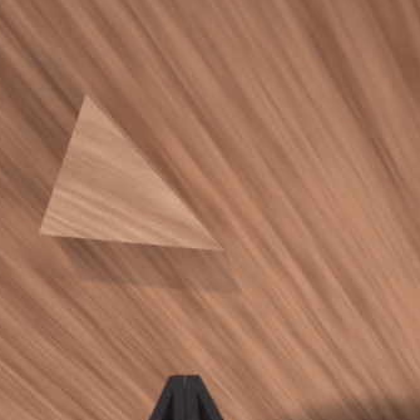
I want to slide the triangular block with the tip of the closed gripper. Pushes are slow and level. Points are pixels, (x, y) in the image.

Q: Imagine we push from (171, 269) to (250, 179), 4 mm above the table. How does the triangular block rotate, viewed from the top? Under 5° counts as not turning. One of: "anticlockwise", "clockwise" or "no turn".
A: anticlockwise
